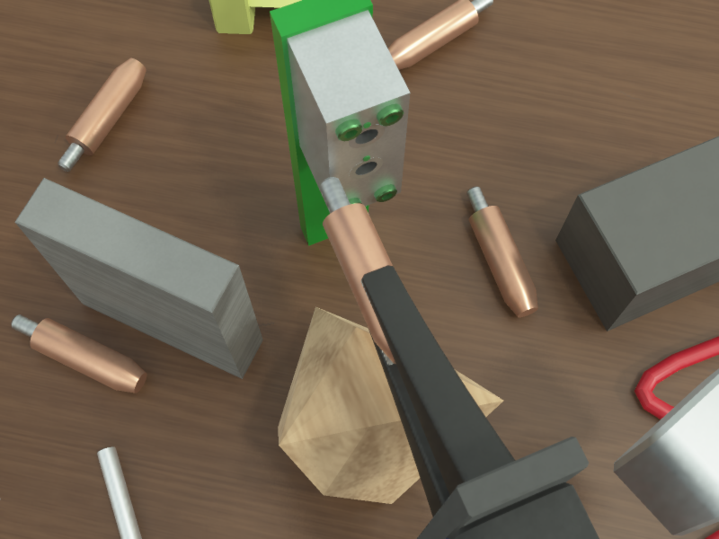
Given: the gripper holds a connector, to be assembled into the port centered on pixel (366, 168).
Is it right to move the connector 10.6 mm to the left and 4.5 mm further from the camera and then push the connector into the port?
No. That move goes the wrong way. Shift the connector 10.6 mm to the right and 4.5 mm further from the camera. Then push it straight in.
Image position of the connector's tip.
[328, 181]
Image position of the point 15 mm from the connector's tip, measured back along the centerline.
[350, 229]
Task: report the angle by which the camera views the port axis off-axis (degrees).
65
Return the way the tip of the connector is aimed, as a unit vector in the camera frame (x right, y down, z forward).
[-0.39, -0.86, 0.33]
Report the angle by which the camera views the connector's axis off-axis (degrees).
65
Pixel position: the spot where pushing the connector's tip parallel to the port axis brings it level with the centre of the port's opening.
[327, 178]
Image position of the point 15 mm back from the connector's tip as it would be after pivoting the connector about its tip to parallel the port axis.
[350, 229]
